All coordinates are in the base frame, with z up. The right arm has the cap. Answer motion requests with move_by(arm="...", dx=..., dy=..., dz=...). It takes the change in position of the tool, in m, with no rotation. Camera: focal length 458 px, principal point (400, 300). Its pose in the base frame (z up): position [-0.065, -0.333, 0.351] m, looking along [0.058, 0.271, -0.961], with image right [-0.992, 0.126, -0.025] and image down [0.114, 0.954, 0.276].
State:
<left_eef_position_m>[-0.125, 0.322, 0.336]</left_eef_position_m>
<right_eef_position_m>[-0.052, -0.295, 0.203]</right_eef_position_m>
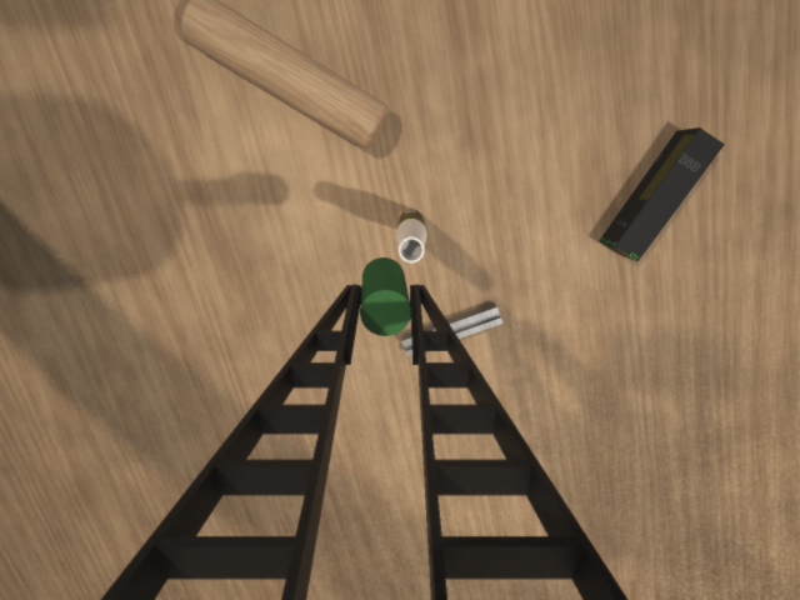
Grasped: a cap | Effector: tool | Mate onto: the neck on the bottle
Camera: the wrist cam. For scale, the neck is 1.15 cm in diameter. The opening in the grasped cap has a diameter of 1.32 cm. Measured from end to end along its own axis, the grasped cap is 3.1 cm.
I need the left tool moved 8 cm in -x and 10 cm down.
move_by(arm="left", dx=-0.080, dy=0.000, dz=-0.100)
